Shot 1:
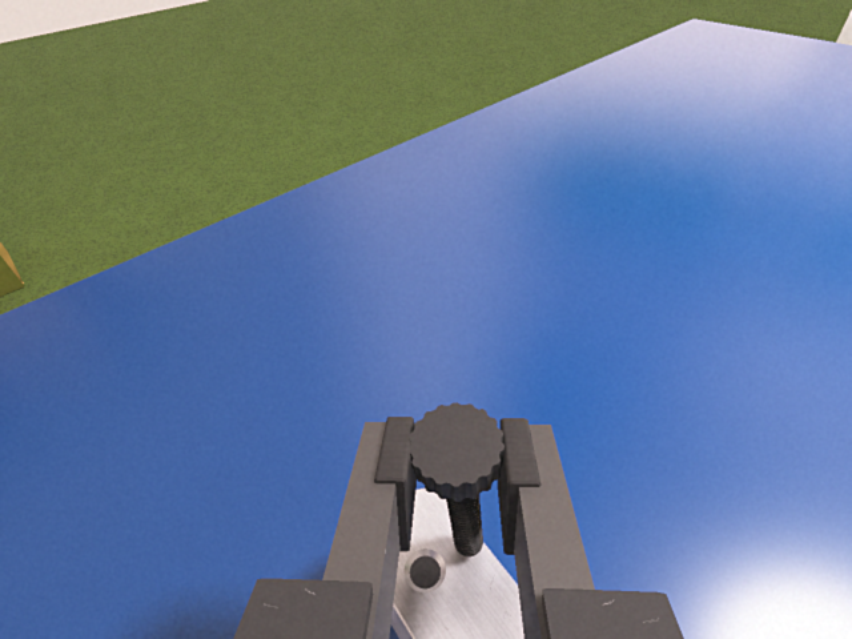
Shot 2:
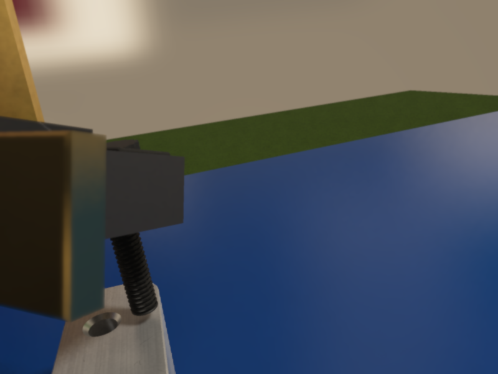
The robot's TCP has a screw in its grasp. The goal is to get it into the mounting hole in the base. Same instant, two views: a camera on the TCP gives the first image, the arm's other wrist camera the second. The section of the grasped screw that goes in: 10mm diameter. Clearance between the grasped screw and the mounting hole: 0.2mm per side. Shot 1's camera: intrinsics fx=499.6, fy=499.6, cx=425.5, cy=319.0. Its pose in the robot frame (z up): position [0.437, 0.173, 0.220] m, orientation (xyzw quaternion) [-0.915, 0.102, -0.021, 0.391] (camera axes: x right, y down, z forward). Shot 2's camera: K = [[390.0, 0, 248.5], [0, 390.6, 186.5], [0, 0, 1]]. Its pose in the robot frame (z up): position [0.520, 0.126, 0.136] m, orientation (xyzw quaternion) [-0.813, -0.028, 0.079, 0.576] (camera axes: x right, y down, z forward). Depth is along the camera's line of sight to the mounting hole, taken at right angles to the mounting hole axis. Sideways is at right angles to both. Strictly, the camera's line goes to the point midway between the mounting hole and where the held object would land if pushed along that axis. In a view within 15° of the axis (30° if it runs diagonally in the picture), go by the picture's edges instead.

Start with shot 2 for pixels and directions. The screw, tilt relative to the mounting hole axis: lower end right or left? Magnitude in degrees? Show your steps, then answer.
Lower end at (145, 308)
20 mm back along its center line: (131, 259)
If it were straight, that would be at (134, 260)
The difference has a component of 2.6 px left
At about 3.01 px/mm, that's 2.6 / 3.01 = 0.9 mm
Its back end leans asin(0.9 / 20) = 3° that way, so its lower end points right
Answer: 3° right

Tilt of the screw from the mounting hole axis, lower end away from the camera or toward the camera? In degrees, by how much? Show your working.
If it were straight, the screw would be seen about 57° from end-on
It's seen about 60° from end-on
Its back end leans 60 - 57 = 3° away from the camera, so its lower end points toward the camera
Answer: 3° toward
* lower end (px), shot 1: (468, 542)
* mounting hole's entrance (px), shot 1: (425, 570)
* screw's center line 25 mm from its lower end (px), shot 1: (464, 507)
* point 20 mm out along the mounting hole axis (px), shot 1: (422, 545)
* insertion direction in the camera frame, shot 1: [0.04, 0.72, 0.69]
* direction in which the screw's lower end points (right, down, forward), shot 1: [0.11, 0.72, 0.68]
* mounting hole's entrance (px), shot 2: (102, 323)
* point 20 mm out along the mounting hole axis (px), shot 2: (89, 276)
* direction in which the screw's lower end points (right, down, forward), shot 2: [0.16, 0.94, 0.29]
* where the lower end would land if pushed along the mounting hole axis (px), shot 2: (146, 317)
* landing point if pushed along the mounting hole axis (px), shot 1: (468, 547)

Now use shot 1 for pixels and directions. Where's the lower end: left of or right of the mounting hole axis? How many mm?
14.6 mm right

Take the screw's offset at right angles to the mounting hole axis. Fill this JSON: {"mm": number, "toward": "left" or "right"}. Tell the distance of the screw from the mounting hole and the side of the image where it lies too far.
{"mm": 14.6, "toward": "right"}

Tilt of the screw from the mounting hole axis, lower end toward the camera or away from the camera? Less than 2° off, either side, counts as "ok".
ok
